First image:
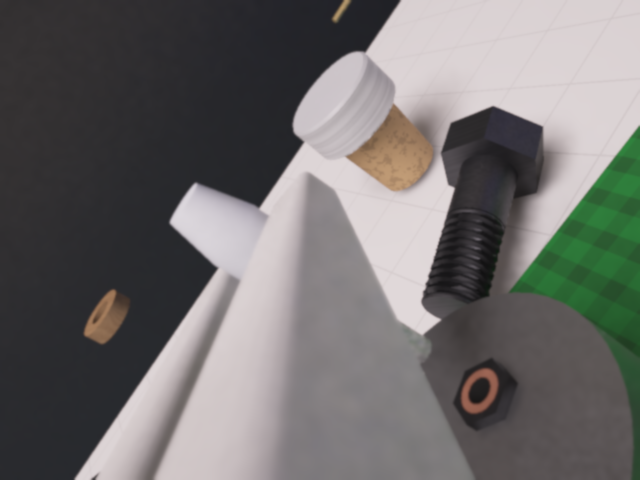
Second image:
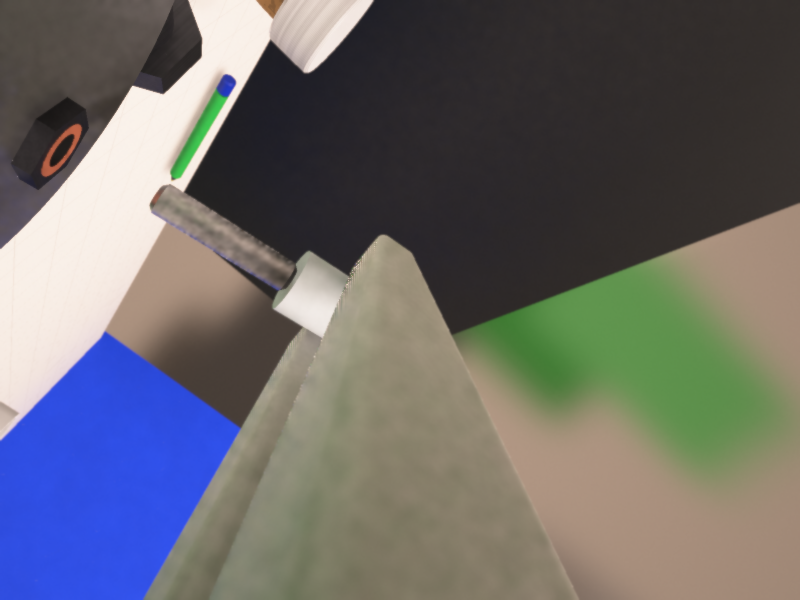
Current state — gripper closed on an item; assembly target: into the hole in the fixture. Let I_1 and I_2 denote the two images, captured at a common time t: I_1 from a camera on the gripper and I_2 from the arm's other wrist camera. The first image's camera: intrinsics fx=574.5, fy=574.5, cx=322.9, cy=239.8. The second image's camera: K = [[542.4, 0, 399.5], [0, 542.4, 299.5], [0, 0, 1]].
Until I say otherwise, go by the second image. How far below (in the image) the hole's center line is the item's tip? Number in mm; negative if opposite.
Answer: -1.2
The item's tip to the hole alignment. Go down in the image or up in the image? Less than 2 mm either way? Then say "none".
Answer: none
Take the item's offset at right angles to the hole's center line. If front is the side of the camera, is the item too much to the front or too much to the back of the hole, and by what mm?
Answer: Too much to the back, 1.1 mm.
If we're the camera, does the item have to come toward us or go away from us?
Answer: toward us
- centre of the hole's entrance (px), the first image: (479, 390)
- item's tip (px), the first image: (424, 353)
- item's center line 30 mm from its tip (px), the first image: (242, 240)
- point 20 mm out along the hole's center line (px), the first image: (371, 323)
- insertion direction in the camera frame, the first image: [0.79, 0.52, 0.33]
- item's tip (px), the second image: (156, 195)
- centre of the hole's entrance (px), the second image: (61, 150)
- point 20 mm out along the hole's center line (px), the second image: (229, 253)
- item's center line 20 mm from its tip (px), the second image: (304, 287)
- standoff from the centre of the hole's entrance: 9.8 mm
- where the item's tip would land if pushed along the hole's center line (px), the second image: (70, 142)
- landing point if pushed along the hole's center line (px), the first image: (474, 384)
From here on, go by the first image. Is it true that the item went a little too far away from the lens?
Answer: Yes
